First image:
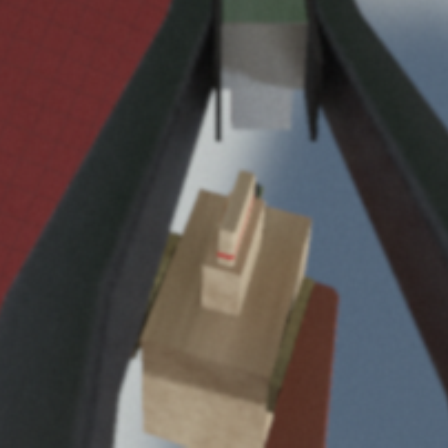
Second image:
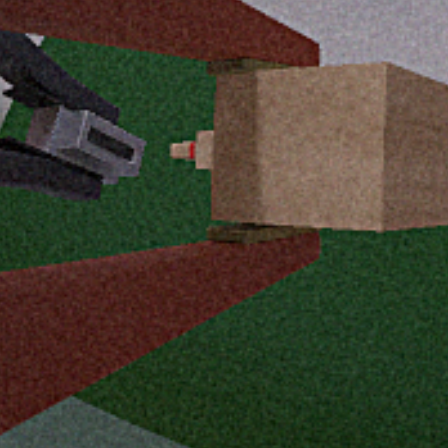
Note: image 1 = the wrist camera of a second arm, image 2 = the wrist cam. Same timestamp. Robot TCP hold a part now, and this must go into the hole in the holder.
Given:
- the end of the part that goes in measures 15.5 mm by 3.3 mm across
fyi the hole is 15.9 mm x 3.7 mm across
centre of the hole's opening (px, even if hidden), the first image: (258, 83)
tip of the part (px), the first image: (237, 200)
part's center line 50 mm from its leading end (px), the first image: (226, 346)
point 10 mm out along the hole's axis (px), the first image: (257, 124)
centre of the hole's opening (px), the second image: (113, 144)
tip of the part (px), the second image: (194, 152)
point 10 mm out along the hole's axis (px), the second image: (138, 142)
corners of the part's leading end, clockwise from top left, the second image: (171, 143), (217, 147), (216, 161), (170, 158)
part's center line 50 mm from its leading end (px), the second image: (389, 152)
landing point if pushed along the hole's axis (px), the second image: (110, 156)
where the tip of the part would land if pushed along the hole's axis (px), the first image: (239, 83)
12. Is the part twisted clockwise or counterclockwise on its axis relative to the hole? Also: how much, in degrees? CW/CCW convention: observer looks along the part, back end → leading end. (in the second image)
counterclockwise, 17°
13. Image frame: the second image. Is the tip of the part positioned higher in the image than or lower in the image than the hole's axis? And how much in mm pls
lower, 3 mm
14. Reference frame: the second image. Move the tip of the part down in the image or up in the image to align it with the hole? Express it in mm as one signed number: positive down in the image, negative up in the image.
-3
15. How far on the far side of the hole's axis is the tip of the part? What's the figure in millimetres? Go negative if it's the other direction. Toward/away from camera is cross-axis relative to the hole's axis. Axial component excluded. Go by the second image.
-1
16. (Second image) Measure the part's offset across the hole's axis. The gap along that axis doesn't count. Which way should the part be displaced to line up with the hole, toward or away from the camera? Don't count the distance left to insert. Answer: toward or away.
away
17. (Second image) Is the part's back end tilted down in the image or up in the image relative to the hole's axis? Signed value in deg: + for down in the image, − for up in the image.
2
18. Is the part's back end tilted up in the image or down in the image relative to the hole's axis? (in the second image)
down
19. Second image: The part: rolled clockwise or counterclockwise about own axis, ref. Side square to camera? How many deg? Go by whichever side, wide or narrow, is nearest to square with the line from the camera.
clockwise, 3°
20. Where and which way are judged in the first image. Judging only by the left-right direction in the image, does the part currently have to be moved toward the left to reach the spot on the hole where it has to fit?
No
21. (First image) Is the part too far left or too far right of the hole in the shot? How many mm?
Left, 3 mm
